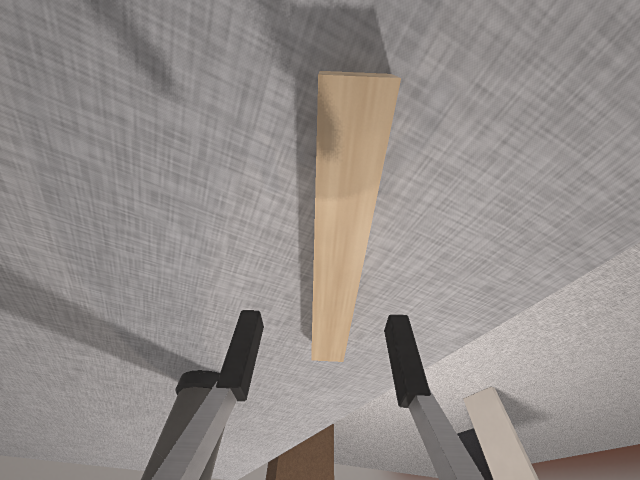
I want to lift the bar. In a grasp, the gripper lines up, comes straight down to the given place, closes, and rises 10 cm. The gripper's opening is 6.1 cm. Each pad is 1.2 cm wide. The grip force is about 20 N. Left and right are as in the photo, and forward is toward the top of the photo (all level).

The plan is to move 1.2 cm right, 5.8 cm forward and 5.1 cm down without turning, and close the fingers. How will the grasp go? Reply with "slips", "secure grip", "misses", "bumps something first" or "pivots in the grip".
misses

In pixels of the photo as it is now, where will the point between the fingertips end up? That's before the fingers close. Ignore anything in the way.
(351, 166)
